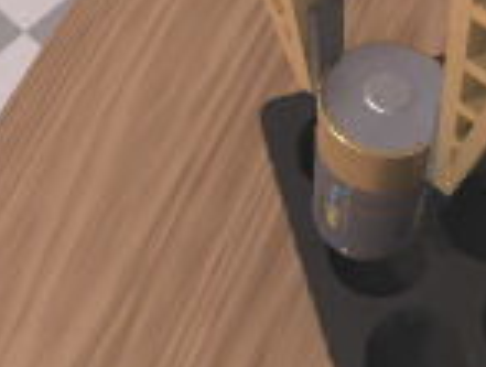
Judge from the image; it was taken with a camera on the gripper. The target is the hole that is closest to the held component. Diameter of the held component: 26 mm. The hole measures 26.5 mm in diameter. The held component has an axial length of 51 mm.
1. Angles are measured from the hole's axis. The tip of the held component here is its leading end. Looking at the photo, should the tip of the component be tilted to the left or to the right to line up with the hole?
To the right.

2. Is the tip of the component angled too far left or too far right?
Too far left

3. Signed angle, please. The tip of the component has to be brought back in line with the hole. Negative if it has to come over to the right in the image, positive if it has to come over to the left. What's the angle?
-4°

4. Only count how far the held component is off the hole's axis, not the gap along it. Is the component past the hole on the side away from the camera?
Yes

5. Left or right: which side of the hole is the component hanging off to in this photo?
left

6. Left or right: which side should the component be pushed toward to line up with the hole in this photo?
right

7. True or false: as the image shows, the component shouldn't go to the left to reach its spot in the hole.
True
